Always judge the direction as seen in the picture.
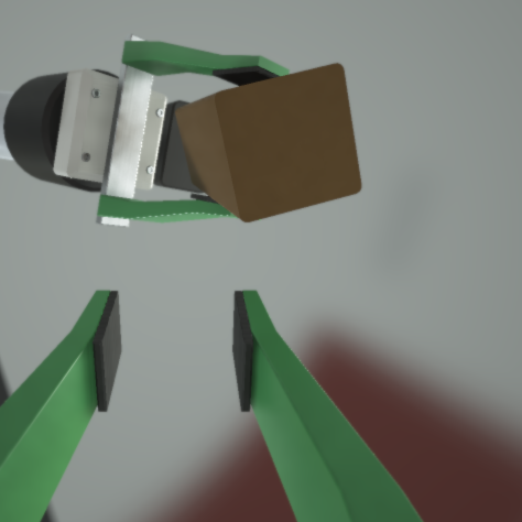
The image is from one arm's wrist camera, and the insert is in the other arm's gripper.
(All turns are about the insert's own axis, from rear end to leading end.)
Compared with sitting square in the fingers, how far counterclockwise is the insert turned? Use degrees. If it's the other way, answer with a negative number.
24
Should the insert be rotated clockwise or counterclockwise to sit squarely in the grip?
Clockwise
